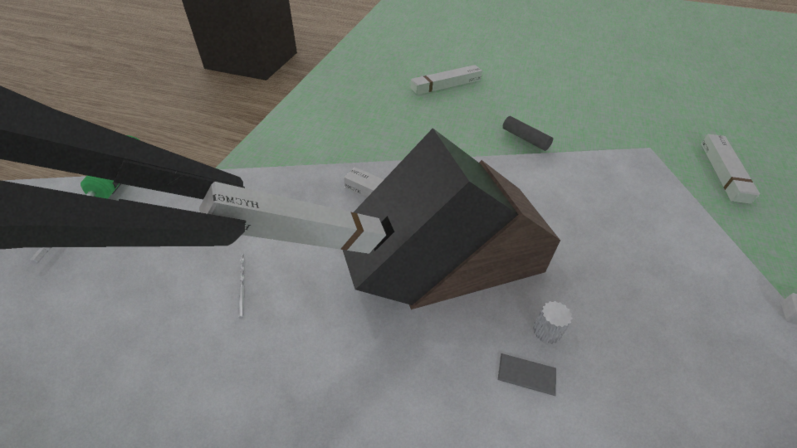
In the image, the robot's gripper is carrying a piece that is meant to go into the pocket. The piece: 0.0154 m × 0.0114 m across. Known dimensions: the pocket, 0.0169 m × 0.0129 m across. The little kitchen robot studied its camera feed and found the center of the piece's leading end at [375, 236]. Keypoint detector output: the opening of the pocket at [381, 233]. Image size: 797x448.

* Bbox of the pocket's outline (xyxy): [368, 215, 394, 251]
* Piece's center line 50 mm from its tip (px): [288, 220]
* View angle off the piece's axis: 51.2 deg
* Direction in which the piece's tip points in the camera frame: [0.73, 0.16, 0.66]
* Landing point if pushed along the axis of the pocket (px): [391, 242]
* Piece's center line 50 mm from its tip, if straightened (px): [294, 203]

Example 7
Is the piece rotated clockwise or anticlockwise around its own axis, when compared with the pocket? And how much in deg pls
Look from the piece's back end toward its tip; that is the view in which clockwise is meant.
Clockwise, 3.6 deg

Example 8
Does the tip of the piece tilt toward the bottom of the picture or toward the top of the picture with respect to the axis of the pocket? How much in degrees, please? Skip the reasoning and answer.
Up, 9.2 deg

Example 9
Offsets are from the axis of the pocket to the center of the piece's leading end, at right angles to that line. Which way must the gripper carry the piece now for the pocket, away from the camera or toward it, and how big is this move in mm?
Away from the camera, 10.9 mm.

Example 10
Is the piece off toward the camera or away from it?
toward

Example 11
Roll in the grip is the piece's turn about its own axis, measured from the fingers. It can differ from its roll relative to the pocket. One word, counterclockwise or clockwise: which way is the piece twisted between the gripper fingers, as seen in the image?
counterclockwise

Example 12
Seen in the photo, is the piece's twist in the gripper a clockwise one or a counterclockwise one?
It's a counterclockwise twist.

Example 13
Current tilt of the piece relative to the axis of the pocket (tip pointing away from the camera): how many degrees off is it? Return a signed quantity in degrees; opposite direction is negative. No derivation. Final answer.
-0.1
